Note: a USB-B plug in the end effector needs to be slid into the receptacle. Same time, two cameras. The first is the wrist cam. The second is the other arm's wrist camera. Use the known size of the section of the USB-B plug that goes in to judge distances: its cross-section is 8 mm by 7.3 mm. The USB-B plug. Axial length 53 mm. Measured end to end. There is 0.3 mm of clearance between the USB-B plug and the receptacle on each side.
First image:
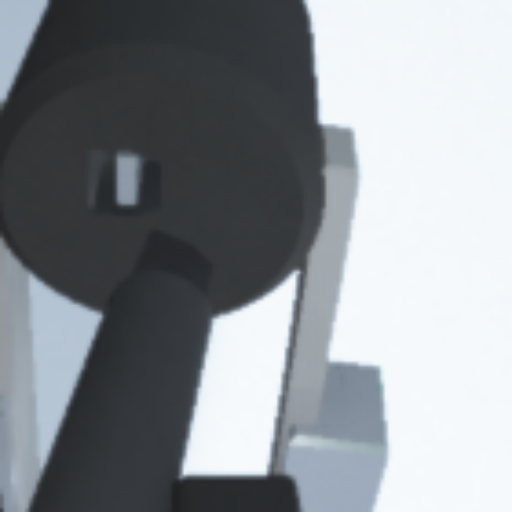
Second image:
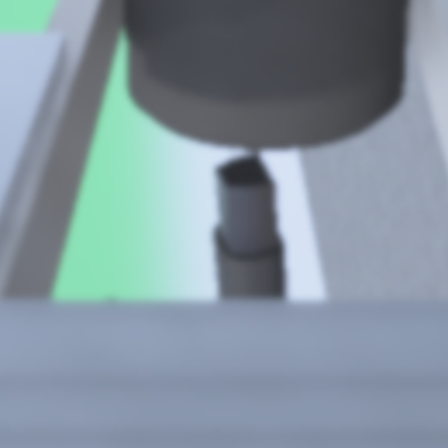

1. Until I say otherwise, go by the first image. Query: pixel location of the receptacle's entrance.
(125, 184)

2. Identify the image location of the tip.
(171, 271)

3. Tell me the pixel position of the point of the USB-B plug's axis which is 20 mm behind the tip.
(141, 369)

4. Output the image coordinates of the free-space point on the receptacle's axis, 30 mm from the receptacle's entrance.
(88, 364)

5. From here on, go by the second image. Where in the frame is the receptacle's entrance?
(285, 91)

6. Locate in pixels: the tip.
(243, 171)

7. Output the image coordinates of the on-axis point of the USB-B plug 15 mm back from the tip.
(249, 250)

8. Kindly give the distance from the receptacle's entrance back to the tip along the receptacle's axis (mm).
11.1

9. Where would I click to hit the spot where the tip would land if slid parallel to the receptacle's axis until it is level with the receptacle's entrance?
(243, 100)

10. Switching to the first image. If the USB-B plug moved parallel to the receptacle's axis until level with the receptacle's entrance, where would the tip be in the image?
(178, 212)

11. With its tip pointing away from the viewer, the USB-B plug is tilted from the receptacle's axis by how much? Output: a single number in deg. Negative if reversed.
11

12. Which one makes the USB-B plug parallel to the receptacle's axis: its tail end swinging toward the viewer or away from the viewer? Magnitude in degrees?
11° away

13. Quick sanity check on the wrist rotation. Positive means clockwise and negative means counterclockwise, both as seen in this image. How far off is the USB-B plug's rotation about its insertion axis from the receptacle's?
18°

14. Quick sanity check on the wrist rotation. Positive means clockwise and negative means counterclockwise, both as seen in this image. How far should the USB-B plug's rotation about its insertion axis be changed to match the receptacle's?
-18°

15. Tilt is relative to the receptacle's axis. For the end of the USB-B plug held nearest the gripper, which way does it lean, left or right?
left

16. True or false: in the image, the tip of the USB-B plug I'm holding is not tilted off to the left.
True

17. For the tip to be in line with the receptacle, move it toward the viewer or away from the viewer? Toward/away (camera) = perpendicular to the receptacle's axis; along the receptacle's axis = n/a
toward

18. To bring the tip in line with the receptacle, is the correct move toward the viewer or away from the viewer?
toward

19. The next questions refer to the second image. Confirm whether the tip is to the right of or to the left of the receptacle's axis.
left

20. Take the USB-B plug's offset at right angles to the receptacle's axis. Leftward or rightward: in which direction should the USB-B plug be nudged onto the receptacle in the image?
Rightward
